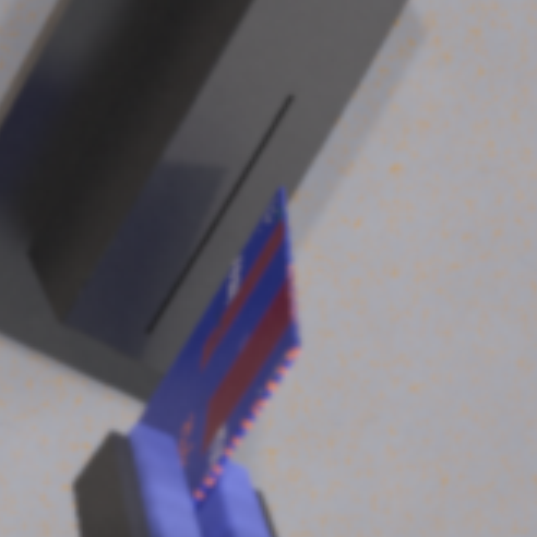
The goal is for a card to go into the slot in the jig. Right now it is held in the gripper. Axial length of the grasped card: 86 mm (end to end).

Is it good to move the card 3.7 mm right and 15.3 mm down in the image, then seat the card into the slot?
No. That move goes the wrong way. Swing the card's rear end 19.9° right, pivoting on its tip. Roll it 2.9° clockwise, as seen from its rear end. Shift the card 3.7 mm right and 15.3 mm up in the image. Then slide it straight in.
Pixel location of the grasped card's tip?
(209, 308)
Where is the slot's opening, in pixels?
(219, 216)
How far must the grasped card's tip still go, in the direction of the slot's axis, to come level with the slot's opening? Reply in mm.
9.4 mm
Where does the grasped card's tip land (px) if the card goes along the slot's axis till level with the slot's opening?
(195, 292)
